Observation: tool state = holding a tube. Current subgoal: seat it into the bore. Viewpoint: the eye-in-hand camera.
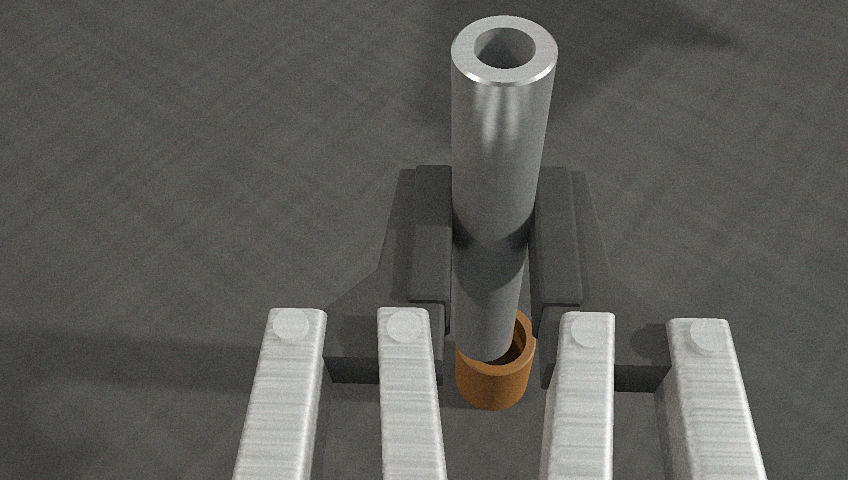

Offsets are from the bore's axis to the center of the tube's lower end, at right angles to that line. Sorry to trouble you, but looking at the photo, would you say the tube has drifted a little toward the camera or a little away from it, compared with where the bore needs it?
toward

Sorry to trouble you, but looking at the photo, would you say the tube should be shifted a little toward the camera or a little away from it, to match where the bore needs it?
away

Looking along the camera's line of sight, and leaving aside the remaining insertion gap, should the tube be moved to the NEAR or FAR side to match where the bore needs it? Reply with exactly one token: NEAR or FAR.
FAR

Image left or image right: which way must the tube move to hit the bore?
Image right

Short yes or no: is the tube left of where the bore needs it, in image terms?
Yes
